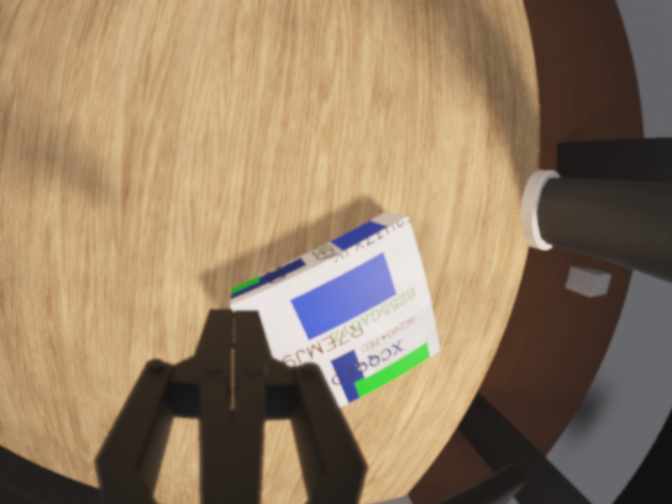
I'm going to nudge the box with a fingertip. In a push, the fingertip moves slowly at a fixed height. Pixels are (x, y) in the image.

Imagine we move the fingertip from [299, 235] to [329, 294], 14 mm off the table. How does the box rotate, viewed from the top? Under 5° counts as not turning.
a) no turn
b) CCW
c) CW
a
